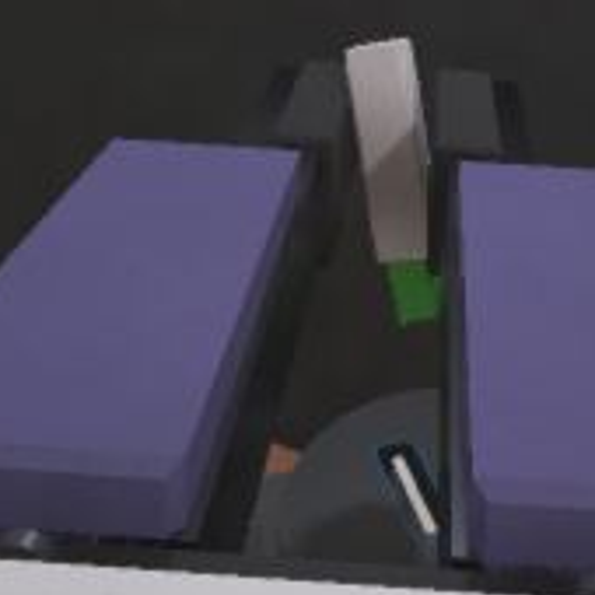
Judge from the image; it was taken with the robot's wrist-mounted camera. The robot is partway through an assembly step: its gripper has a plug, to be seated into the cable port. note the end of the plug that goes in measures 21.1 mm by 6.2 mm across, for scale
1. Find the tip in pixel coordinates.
x=420, y=300
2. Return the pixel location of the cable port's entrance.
x=413, y=489
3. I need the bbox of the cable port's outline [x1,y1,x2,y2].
[374, 440, 457, 544]
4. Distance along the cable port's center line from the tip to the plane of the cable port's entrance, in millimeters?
36 mm
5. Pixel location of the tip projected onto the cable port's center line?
x=428, y=304
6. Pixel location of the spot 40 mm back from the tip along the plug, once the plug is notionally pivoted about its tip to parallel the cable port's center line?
x=438, y=65
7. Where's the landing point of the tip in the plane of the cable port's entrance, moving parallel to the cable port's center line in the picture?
x=406, y=483
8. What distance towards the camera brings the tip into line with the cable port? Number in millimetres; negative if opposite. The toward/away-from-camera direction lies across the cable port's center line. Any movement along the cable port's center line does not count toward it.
+1
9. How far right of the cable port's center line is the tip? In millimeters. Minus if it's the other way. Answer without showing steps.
-1
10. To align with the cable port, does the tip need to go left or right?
Right
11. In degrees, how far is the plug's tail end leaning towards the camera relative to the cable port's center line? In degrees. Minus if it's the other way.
-17
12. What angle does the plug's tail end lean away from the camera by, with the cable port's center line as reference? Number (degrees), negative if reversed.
+17
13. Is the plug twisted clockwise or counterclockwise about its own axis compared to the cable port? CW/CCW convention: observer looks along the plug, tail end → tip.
Clockwise
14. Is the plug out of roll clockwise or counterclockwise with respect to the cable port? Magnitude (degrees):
Clockwise, 22°
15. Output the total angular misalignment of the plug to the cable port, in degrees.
22°
